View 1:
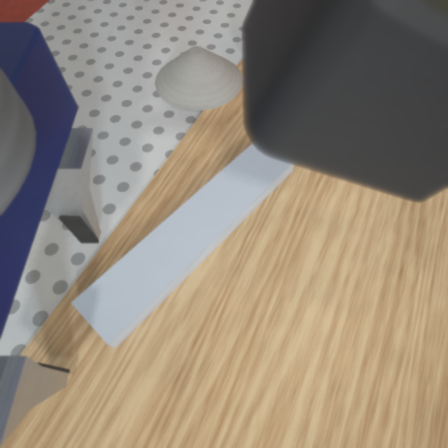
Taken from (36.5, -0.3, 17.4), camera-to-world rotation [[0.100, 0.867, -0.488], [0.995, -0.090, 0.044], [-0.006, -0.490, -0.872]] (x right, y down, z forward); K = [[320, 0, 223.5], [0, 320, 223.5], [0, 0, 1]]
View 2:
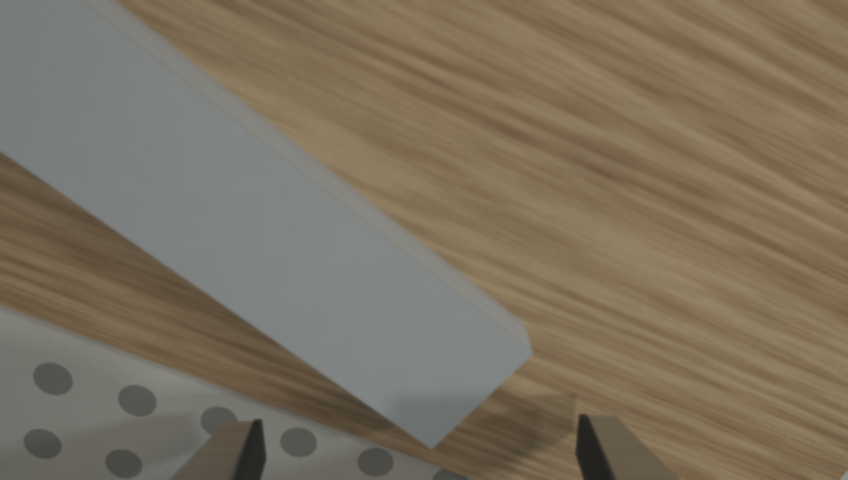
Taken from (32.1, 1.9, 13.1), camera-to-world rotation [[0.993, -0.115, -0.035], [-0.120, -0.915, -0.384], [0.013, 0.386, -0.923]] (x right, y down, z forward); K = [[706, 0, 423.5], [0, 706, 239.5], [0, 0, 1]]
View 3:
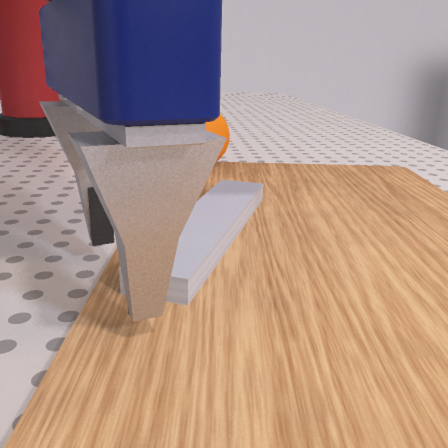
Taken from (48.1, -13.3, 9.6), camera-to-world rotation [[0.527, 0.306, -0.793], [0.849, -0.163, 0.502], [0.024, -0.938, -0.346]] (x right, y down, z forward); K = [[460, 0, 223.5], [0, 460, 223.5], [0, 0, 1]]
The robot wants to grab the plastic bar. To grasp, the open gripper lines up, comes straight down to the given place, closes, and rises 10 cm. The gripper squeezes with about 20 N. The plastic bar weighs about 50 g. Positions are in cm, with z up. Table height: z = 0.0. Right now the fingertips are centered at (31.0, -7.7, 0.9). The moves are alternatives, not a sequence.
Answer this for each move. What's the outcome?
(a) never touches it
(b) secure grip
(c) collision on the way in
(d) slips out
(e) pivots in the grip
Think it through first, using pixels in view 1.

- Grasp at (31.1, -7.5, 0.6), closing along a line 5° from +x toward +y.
Open fingertips: (83, 247) and (79, 369)
Their height above the table: 0.6 cm
Way in: clear.
The fingers overlap it by 0.6 cm from their tips.
They meet a corner or a slope.
That's too steep for friction to hold.
Answer: d

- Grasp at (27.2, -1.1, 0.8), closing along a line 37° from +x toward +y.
Open fingertips: (162, 192) and (235, 263)
Their height above the table: 0.8 cm
Way in: clear.
The fingers overlap it by 0.4 cm from their tips.
Width at the pads: 3.0 cm
Once gripped, the pads press on it about 5° from head-on.
Weight: about 50 g
Center of mass: (197, 227), 0.0 cm horizontally from the middle of where it's gripped
The pads can hold that.
Answer: b

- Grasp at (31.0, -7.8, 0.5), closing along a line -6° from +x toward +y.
Open fingertips: (59, 369) and (89, 246)
Their height above the table: 0.5 cm
Way in: clear.
The fingers overlap it by 0.7 cm from their tips.
They meet a corner or a slope.
That's too steep for friction to hold.
Answer: d

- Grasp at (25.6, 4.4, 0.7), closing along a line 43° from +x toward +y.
Open fingertips: (242, 169) and (328, 226)
Their height above the table: 0.7 cm
Way in: a finger hits the plastic bar at (237, 168).
Answer: c

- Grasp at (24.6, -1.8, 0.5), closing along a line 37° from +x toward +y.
Open fingertips: (153, 164) and (219, 226)
Their height above the table: 0.5 cm
Way in: a finger hits the plastic bar at (225, 216).
Answer: c

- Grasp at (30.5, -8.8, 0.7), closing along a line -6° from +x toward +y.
Open fingertips: (39, 359) and (72, 238)
Their height above the table: 0.7 cm
Way in: clear.
Between the pads: nothing. They close 0.6 cm to the side of it.
Answer: a

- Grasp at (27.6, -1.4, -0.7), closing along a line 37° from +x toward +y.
Open fingertips: (162, 211) and (230, 280)
Their height above the table: -0.7 cm
Way in: a finger hits the table at (154, 209).
Answer: c
